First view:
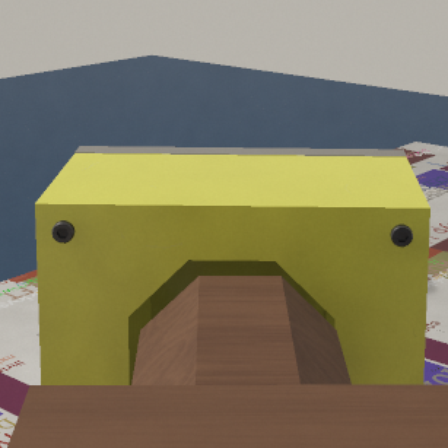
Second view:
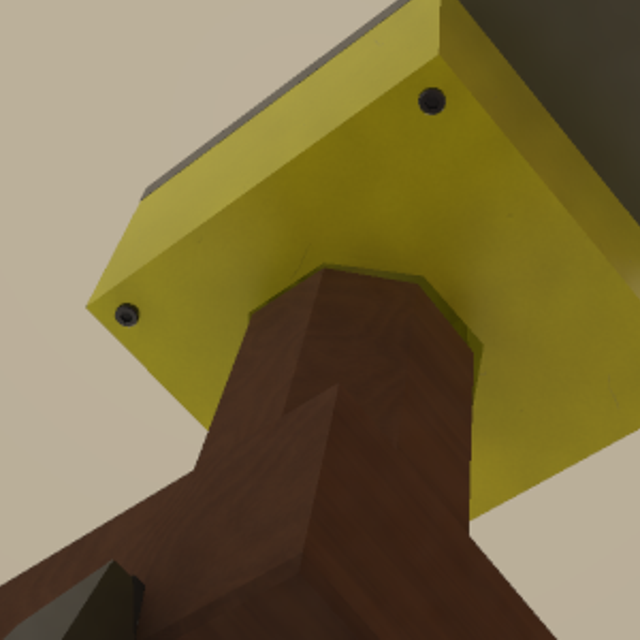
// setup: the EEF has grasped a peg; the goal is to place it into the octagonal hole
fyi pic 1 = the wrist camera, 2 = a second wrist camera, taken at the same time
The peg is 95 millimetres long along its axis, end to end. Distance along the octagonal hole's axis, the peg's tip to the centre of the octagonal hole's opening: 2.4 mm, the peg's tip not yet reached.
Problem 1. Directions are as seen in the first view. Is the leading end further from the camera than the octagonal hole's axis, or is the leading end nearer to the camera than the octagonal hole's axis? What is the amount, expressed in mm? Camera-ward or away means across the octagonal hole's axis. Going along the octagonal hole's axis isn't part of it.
further, 0.4 mm
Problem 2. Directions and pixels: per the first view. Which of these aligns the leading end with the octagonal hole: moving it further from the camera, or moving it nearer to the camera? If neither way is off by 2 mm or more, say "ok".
ok
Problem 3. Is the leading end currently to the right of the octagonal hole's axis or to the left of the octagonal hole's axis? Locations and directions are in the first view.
right
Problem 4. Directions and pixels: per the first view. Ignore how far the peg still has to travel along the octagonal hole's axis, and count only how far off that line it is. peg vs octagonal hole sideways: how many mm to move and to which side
1.5 mm, left
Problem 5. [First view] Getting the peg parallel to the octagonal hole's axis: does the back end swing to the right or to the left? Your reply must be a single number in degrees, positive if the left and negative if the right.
+4
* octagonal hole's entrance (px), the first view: (231, 358)
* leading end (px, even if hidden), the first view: (238, 366)
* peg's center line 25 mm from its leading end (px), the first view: (241, 429)
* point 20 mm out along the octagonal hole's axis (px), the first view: (226, 405)
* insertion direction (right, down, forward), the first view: [0.00, -0.19, 0.98]
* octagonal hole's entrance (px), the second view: (360, 369)
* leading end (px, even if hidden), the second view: (356, 370)
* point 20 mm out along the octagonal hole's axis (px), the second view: (351, 441)
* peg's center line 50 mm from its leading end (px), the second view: (317, 570)
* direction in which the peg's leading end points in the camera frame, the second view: [0.15, -0.35, 0.92]
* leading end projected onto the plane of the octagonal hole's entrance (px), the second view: (357, 362)
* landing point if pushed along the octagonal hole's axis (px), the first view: (238, 360)
